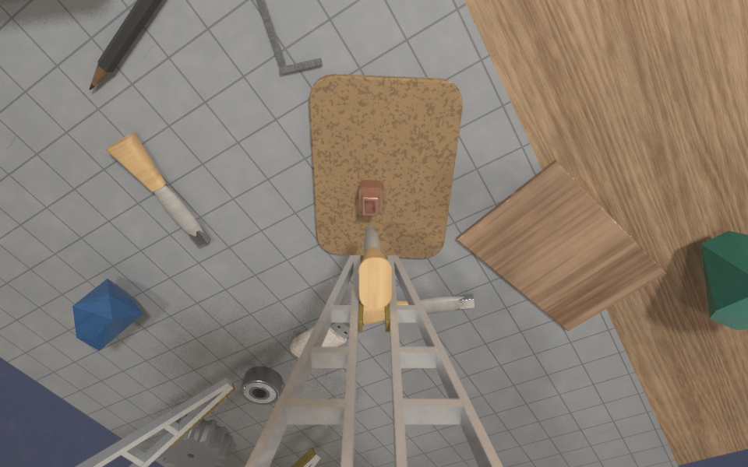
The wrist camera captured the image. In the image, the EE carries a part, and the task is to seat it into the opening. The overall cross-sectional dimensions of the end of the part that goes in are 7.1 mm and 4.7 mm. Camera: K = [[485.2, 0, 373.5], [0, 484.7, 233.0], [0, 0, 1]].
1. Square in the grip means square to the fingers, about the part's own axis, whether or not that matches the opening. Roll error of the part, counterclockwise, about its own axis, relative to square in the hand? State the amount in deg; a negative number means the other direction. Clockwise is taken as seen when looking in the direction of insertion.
0
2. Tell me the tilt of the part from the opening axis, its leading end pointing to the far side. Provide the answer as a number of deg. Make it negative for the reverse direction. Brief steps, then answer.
If it were straight, the part would be seen about 36° from end-on
It's seen about 13° from end-on
Its tail end leans 36 - 13 = 23° to the near side, so its leading end points to the far side
Answer: 23
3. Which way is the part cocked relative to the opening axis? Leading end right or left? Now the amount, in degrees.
2° left
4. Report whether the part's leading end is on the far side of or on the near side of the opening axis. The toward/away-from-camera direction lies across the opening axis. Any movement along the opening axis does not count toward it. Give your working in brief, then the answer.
Leading end at [370, 234], opening at [369, 207]
Gap along the axis ≈ 23.7 mm
Pushed straight in, it lands at [373, 205]
Its miss has a component of 2.2 px to the near side
Scale that way ≈ 1.78 px/mm
Offset = 2.2 / 1.78 = 1.2 mm
Answer: Near side
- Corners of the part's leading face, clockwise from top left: [365, 226], [376, 226], [376, 242], [365, 242]
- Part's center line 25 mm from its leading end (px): [372, 248]
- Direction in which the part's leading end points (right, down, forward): [-0.03, -0.23, 0.97]
